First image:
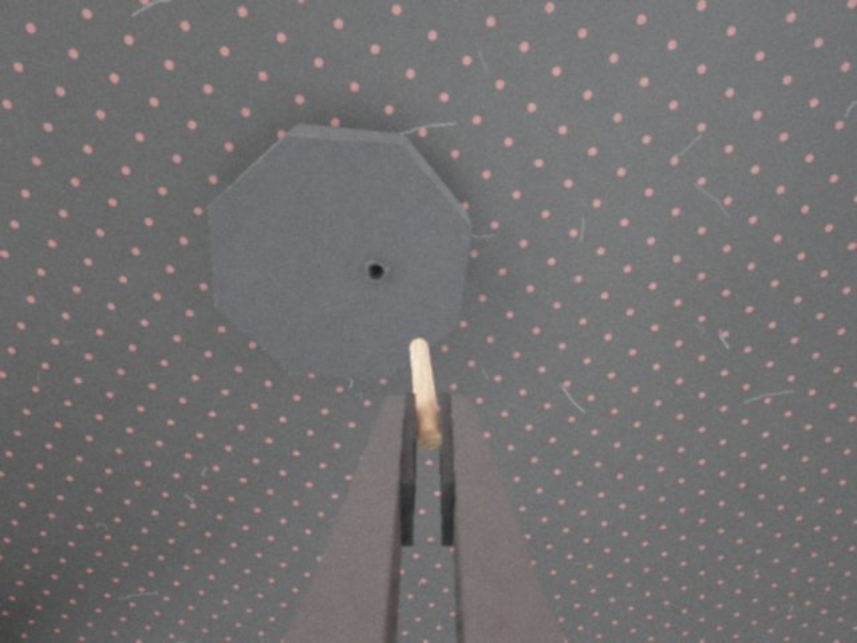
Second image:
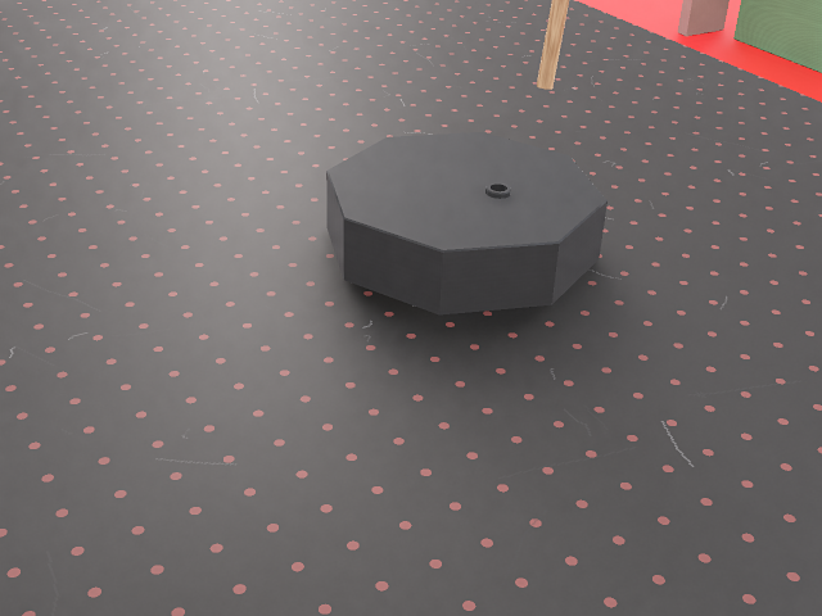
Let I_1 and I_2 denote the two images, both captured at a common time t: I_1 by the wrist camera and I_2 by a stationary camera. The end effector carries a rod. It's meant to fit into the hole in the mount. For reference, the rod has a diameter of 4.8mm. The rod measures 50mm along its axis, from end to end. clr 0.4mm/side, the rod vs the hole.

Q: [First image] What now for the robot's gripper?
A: Swing the rod's back end 7° to the far side, pivoting on its leading end. Shift the rod 15 mm left and 6 mm to the near side. Then push it straight in.
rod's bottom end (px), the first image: x=419, y=347
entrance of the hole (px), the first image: x=375, y=272
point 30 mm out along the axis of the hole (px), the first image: x=369, y=310
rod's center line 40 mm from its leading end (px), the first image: x=427, y=415
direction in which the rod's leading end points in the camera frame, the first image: [-0.06, -0.33, 0.94]
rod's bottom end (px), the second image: x=544, y=86
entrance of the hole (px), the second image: x=498, y=187
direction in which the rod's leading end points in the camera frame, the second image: [-0.12, 0.89, 0.45]
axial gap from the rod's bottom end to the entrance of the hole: 39 mm
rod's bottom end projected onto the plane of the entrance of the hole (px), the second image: x=531, y=206
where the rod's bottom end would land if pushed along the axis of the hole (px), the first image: x=418, y=291
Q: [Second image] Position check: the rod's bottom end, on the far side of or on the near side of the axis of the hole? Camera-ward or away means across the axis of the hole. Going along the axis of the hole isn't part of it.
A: near side
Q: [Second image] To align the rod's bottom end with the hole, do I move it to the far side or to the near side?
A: far side
